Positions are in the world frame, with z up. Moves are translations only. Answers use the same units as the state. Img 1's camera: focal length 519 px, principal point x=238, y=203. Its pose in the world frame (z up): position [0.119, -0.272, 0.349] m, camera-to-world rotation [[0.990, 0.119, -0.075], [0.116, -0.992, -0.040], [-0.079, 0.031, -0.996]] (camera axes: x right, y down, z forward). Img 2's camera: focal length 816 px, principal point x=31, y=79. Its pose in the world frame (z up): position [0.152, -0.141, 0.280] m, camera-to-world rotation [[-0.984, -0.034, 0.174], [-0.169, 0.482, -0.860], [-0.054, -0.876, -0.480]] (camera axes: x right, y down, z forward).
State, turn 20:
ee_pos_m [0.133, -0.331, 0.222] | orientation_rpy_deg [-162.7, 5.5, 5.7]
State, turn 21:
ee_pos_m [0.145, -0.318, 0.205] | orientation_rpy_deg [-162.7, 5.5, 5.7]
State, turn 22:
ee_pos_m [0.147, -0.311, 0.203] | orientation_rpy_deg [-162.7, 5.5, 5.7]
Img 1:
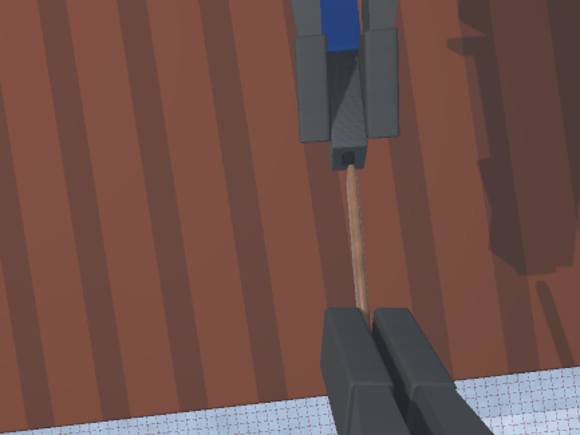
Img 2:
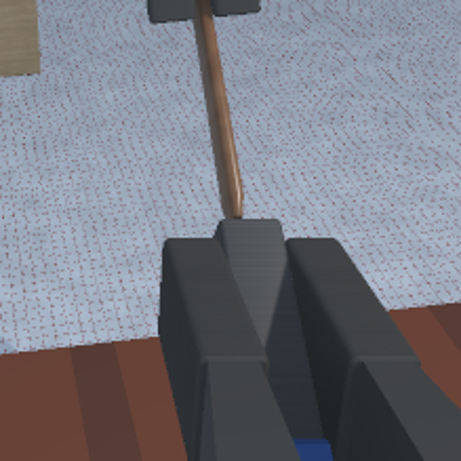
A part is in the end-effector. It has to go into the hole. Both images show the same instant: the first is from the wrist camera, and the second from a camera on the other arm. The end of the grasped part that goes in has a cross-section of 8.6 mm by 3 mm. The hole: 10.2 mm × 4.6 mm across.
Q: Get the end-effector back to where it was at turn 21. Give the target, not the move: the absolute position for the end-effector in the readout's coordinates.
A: [0.145, -0.318, 0.205]
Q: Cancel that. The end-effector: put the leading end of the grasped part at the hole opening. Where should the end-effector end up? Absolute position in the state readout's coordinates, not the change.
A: [0.146, -0.308, 0.202]
